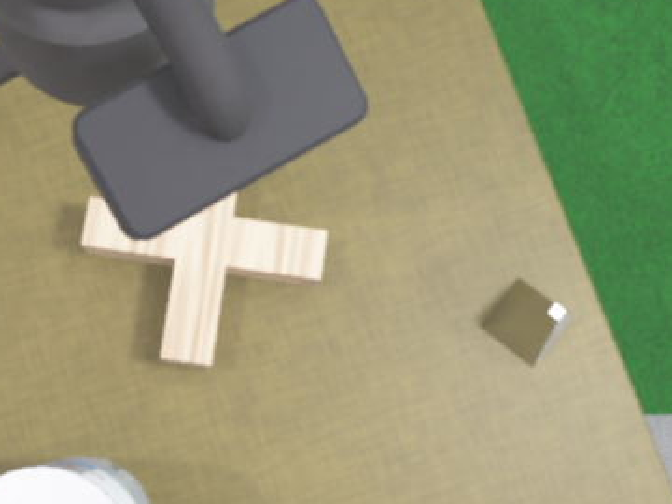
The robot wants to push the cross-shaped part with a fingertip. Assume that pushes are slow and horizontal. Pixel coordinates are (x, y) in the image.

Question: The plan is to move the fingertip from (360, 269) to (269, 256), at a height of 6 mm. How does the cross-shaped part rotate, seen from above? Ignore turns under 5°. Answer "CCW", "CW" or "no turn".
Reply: no turn
